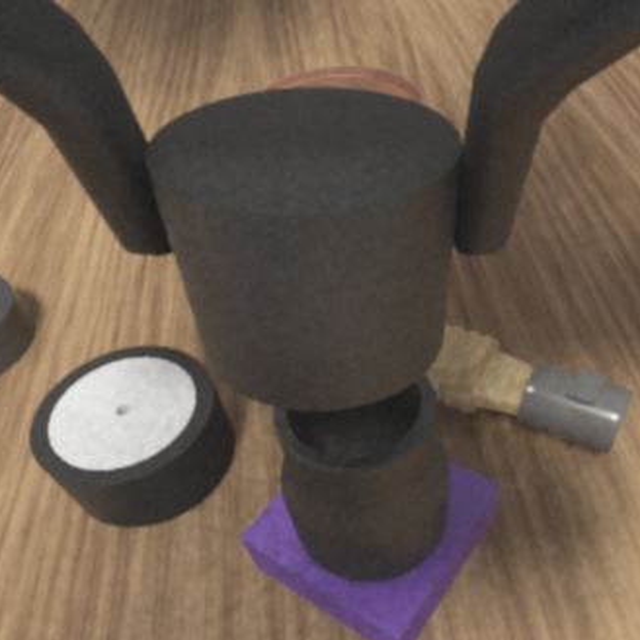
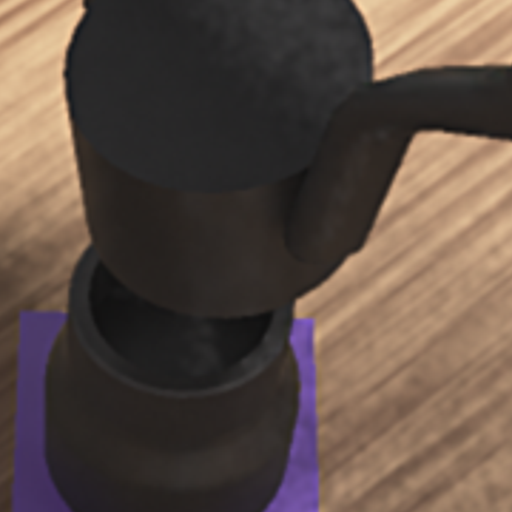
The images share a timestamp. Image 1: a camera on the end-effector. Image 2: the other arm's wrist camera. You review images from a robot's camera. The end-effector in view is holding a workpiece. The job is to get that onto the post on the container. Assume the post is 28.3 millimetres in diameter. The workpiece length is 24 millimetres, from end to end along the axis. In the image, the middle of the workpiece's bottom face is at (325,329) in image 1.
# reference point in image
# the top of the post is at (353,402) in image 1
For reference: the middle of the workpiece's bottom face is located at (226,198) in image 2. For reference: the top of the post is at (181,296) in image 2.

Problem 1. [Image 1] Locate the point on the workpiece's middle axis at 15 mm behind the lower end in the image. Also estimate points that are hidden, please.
(314,222)
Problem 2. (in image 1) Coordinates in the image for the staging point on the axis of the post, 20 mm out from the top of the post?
(337,308)
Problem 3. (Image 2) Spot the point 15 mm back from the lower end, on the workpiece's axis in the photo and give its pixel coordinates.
(221,117)
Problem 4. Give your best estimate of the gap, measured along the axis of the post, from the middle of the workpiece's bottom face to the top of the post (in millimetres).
19.7
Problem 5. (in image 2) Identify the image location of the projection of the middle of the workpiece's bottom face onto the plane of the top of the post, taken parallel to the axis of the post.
(214,292)
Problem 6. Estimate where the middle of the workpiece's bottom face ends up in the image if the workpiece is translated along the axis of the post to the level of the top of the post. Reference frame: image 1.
(342,419)
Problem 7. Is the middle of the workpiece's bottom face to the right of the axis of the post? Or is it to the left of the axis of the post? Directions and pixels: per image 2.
Right
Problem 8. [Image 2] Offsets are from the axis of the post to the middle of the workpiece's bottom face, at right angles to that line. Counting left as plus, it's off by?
-3.9 mm
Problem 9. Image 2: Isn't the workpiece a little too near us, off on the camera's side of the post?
No
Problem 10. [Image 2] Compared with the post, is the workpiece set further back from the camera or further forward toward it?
Further back
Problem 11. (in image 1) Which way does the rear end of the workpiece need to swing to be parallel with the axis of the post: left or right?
Left
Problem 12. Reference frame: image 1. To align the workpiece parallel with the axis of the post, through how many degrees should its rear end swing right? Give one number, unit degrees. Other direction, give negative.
-4
